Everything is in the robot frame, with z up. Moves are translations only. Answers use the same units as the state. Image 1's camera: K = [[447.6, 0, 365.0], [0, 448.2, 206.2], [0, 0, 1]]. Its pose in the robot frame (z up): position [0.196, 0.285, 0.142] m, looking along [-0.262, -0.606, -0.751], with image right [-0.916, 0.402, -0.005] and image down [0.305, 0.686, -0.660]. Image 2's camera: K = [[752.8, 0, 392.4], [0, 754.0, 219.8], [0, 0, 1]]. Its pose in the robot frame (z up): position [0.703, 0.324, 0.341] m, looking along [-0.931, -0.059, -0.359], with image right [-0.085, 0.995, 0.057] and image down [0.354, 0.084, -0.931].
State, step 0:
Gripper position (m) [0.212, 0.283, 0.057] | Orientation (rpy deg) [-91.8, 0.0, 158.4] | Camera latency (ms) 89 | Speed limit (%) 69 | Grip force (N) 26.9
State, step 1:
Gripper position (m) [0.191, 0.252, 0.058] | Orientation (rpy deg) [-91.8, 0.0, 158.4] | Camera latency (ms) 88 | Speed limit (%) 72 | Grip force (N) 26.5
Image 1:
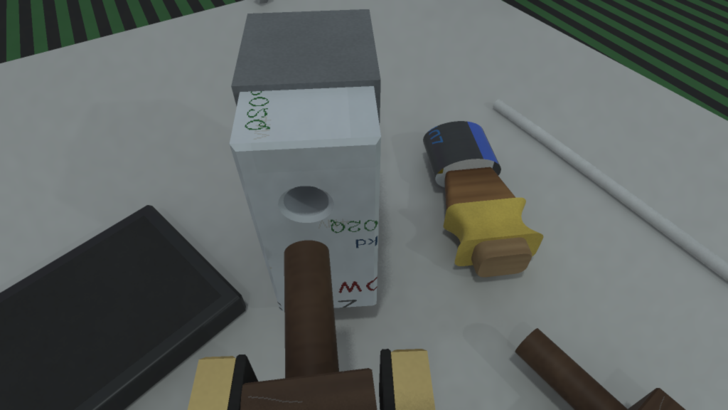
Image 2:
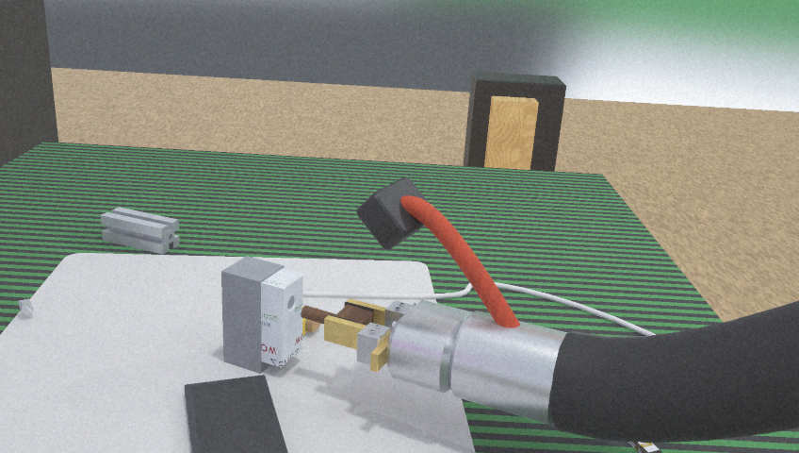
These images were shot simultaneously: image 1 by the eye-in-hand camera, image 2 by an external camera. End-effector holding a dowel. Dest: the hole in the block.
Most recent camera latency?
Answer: 88 ms
